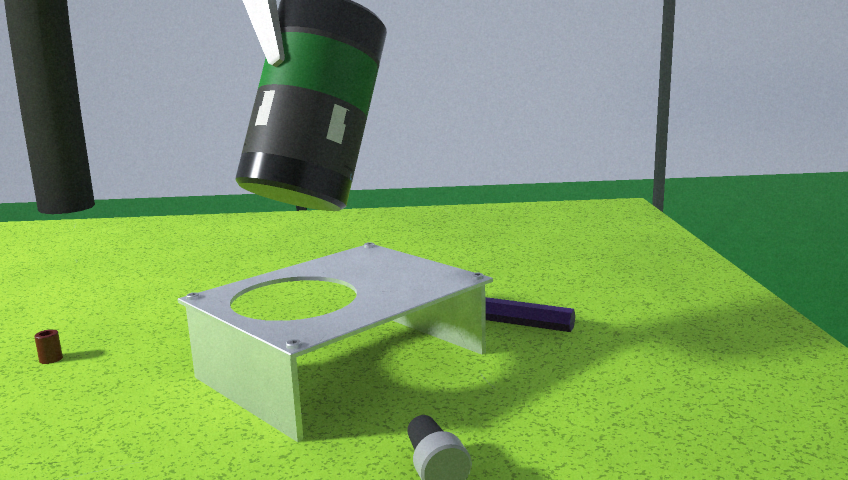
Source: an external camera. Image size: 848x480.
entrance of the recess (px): (294, 296)
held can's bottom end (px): (290, 197)
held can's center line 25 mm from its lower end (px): (303, 144)
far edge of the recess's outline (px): (292, 277)
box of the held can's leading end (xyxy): [238, 182, 340, 211]
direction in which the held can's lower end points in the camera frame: [-0.21, 0.97, -0.11]
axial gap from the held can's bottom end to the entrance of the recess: 51 mm
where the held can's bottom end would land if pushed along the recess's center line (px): (299, 302)
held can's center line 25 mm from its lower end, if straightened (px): (285, 142)
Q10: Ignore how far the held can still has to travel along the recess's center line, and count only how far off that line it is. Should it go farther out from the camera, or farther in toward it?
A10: Farther out from the camera, 9 mm.
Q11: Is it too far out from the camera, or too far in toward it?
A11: Too far in toward the camera, 9 mm.
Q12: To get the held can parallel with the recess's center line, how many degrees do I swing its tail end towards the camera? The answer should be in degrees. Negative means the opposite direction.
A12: +20.3
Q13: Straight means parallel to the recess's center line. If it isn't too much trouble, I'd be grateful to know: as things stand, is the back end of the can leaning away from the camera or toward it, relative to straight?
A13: Away
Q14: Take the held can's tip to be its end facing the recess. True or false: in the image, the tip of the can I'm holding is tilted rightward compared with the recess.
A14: False
